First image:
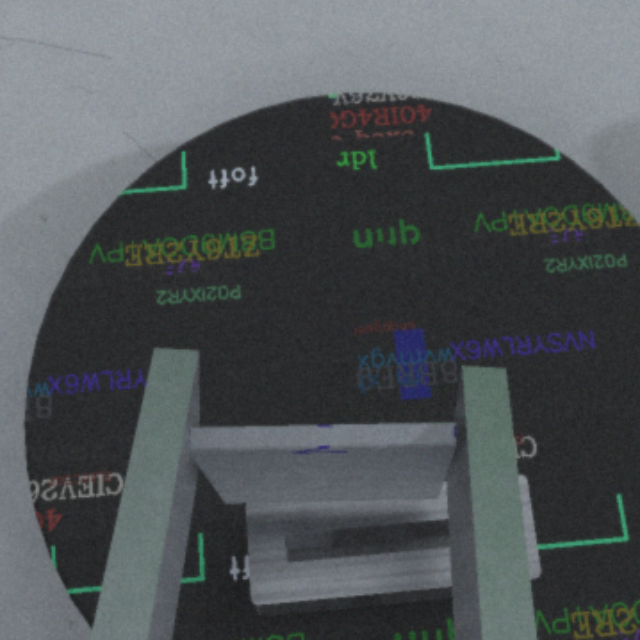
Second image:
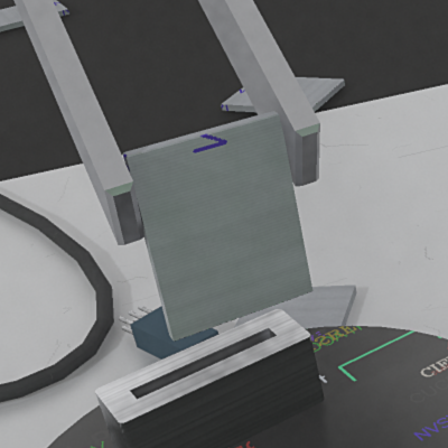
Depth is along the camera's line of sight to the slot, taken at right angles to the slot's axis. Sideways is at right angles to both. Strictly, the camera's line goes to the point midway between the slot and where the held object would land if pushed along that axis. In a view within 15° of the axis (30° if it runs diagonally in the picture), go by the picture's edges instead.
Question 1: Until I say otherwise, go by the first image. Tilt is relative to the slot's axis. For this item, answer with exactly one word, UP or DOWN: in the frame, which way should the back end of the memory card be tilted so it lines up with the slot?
UP
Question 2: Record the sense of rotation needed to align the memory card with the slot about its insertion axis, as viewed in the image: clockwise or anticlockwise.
anticlockwise
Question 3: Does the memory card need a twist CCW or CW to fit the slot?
It needs a 4.4° twist CCW.
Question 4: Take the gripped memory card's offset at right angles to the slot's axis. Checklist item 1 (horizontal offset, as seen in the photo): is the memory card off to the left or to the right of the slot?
Left
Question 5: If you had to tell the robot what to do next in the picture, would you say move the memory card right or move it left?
I'd say move it right.
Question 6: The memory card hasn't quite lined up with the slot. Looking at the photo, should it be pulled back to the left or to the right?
It should be pulled back to the right.
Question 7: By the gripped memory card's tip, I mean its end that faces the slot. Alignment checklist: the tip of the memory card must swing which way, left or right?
left
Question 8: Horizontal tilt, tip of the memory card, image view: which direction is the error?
Right
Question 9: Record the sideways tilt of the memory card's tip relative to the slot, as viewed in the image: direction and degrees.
Right, 1.9°
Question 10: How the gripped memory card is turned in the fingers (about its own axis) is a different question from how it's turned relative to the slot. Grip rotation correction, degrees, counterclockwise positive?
-3.9°
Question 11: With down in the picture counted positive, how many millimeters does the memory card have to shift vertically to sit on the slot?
3.8 mm
